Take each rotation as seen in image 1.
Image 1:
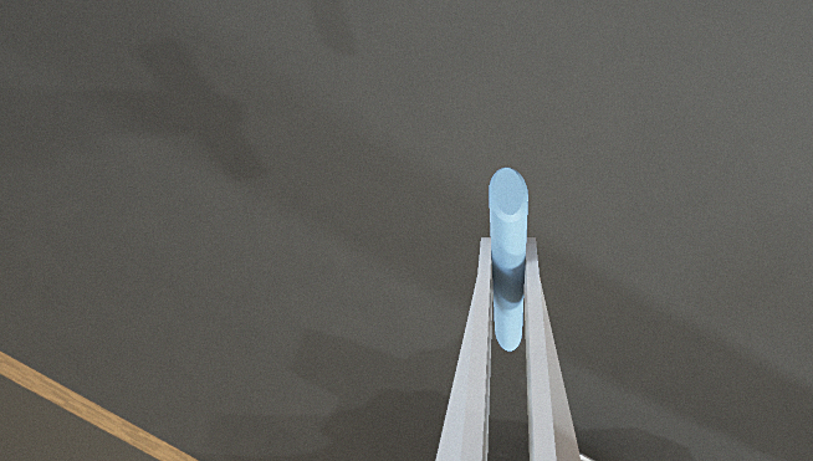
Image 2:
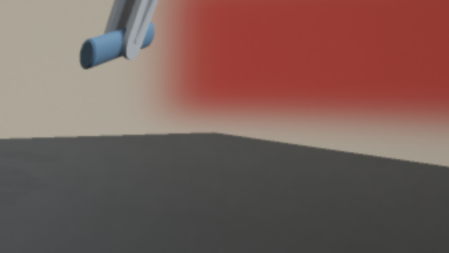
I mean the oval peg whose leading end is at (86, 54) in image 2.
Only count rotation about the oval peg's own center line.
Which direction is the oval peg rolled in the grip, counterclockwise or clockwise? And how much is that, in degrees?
counterclockwise, 4 degrees
